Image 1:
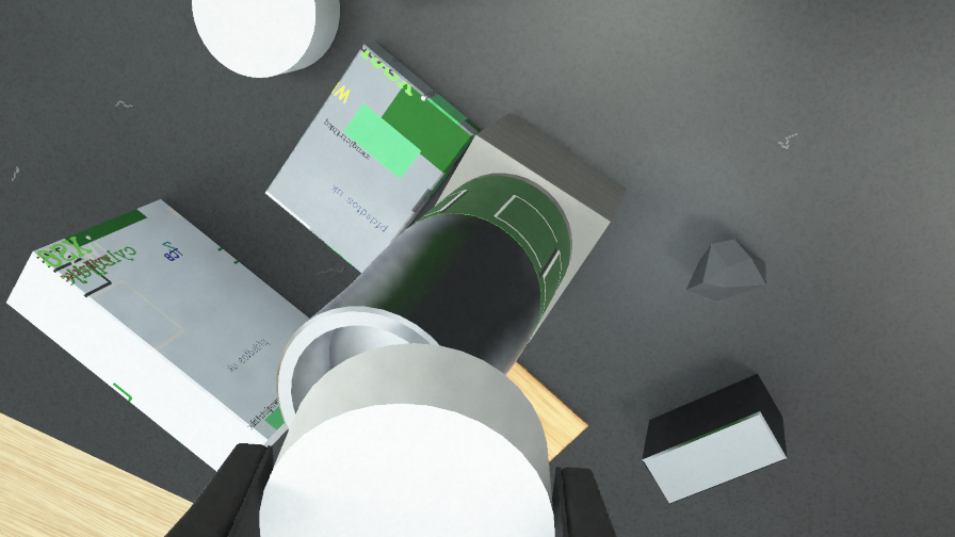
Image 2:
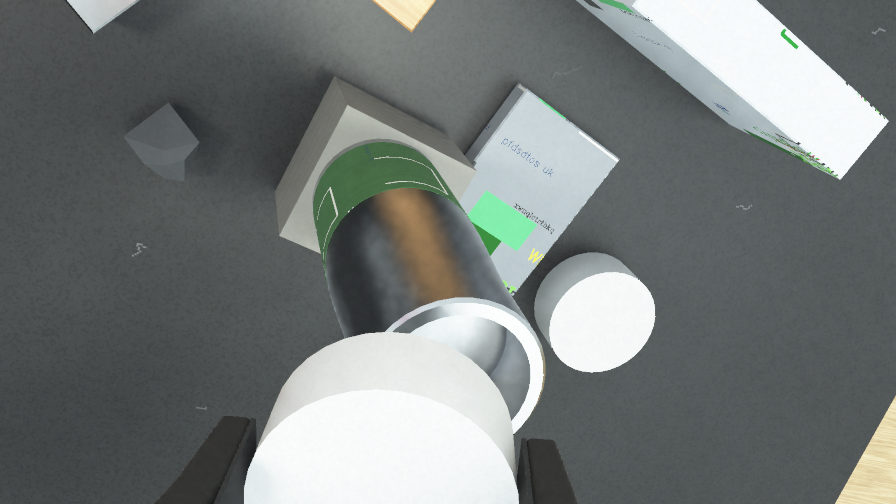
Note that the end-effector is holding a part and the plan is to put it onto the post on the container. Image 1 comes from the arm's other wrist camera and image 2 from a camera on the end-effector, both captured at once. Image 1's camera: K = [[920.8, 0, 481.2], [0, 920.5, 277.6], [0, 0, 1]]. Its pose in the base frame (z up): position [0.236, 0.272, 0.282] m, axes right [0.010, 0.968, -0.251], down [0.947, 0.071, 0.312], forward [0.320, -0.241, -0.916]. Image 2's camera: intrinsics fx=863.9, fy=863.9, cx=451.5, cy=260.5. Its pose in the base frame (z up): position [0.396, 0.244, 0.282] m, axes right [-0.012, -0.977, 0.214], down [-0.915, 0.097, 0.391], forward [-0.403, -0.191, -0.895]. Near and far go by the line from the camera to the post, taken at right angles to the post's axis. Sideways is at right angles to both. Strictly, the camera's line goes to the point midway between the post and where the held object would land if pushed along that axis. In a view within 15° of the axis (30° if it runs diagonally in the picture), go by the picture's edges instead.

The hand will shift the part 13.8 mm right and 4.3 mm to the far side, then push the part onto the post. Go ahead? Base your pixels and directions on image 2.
Not yet. Tilt the part's tail end 12 degrees right and 6 degrees to the far side, pivoting on its leading end. Then make that move, and guide it straight on.
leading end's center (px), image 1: (418, 460)
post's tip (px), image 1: (368, 403)
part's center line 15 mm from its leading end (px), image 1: (409, 517)
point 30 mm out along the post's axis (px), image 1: (294, 492)
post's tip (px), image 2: (455, 385)
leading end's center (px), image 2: (391, 440)
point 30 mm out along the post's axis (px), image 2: (496, 484)
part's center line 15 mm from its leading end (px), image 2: (383, 495)
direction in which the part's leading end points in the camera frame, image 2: [0.02, -0.36, 0.93]
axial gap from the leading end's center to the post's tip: 15.6 mm
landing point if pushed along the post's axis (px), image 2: (379, 392)
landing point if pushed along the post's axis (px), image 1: (446, 415)
